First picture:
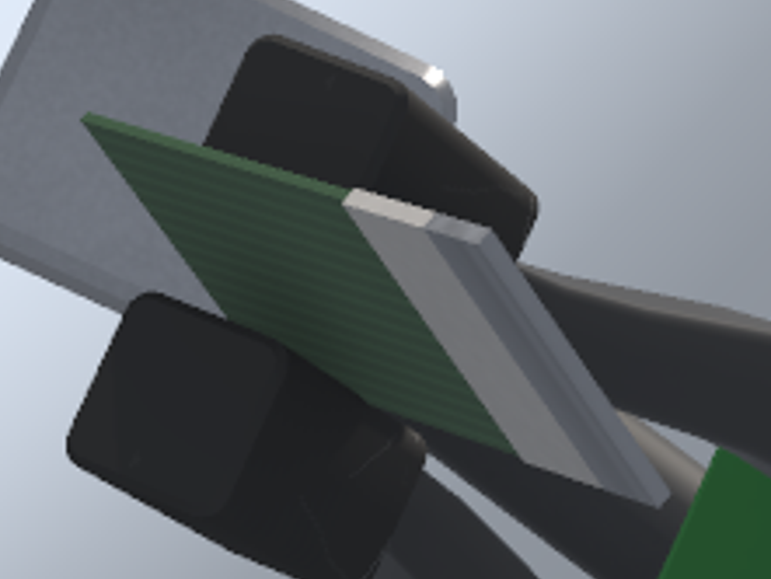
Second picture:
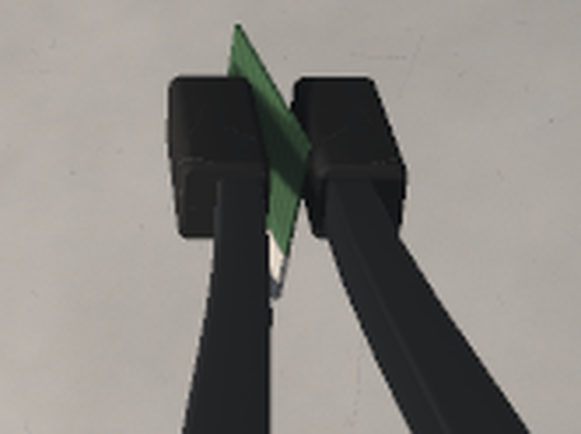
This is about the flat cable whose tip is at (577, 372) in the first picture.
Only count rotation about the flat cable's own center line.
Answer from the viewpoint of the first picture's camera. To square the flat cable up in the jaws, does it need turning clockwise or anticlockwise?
anticlockwise
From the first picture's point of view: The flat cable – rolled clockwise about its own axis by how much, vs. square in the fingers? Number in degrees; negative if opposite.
+21
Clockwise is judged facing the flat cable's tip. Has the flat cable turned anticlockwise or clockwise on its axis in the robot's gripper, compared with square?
clockwise
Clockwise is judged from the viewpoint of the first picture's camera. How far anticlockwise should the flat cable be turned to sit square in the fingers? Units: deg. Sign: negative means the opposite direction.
+21
